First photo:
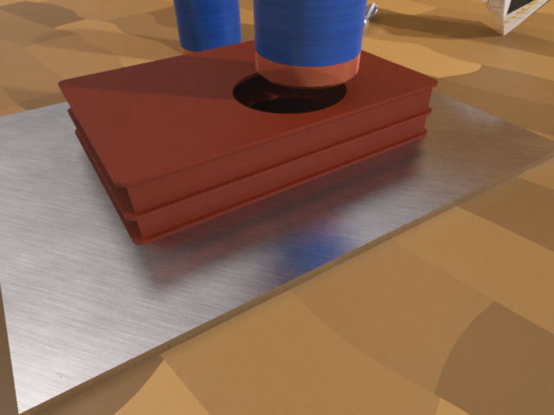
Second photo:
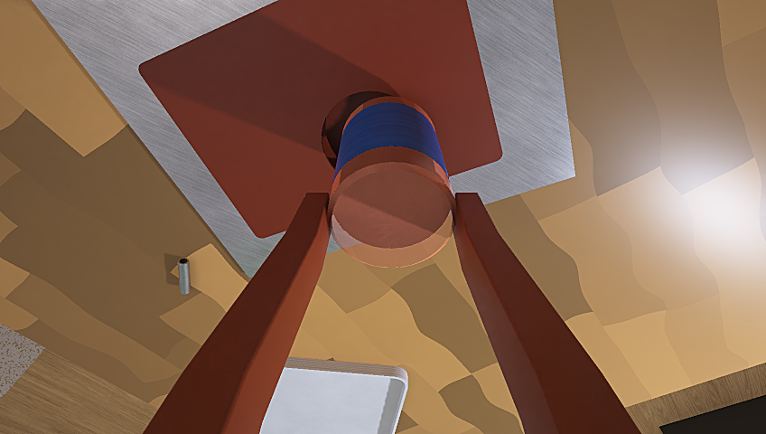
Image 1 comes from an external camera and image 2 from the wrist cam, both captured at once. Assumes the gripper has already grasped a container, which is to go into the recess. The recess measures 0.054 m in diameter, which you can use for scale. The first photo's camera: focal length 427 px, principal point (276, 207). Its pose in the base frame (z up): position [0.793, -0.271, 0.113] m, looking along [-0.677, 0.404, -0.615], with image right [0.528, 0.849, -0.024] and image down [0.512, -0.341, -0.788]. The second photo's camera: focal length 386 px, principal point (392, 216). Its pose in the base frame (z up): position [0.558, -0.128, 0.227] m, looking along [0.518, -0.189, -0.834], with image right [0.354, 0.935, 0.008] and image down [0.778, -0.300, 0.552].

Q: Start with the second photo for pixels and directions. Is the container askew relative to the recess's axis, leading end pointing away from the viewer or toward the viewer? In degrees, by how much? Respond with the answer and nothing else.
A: 2° toward

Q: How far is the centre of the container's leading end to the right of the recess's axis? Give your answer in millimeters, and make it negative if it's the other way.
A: 8.9

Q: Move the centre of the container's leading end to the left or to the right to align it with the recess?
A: Left

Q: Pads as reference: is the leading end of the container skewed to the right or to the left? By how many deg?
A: 1° left

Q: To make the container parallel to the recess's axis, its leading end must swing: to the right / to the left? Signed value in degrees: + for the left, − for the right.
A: -1

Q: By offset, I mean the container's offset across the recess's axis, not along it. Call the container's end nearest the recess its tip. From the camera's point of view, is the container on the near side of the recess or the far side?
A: The near side.

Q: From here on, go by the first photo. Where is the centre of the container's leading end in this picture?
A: (306, 69)

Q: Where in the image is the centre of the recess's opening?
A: (289, 88)

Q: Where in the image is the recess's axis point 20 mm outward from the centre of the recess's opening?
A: (289, 45)

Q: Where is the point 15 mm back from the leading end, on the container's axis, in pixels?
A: (308, 36)

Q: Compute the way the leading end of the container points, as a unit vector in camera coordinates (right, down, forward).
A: [0.00, 0.77, 0.64]

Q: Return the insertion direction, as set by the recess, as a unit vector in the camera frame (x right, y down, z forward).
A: [0.02, 0.79, 0.61]

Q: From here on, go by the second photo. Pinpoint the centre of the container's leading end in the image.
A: (389, 141)

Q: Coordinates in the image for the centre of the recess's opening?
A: (371, 142)

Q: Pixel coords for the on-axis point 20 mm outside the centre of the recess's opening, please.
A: (370, 157)

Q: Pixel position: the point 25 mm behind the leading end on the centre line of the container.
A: (389, 164)

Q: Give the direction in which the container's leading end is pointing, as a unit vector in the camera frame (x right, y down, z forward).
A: [-0.02, -0.58, 0.81]

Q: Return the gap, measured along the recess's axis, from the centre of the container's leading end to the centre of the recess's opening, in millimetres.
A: 7.3

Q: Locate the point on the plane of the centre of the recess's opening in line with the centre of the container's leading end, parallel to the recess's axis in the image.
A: (388, 136)

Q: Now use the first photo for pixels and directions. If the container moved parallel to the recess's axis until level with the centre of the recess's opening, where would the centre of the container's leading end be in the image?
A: (306, 84)

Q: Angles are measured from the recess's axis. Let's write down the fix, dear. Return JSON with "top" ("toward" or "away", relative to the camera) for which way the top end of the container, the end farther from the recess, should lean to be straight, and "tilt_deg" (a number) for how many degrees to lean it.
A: {"top": "away", "tilt_deg": 2}

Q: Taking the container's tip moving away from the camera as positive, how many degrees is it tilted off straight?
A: 2°
